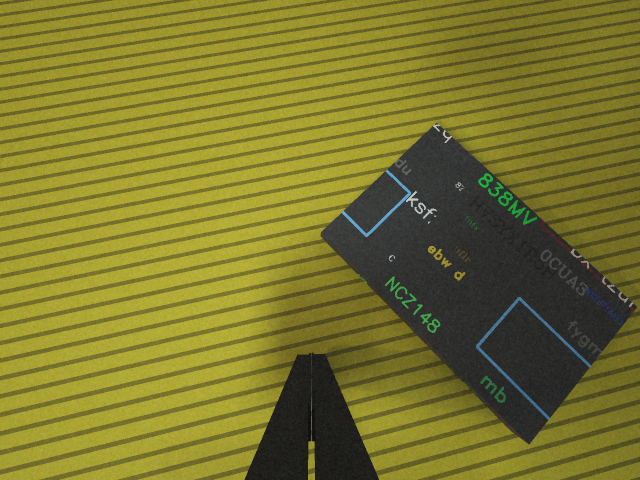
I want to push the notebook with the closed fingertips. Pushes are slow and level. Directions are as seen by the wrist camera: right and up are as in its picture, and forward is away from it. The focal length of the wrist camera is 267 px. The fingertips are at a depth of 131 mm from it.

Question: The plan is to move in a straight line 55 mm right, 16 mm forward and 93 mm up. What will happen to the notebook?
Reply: It slides, and turns clockwise by about 35° (seen from above).

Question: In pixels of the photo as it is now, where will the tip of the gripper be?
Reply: [411, 184]

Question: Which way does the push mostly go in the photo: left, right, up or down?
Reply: up

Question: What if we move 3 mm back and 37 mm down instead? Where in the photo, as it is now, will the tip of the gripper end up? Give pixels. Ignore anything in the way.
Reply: [311, 447]
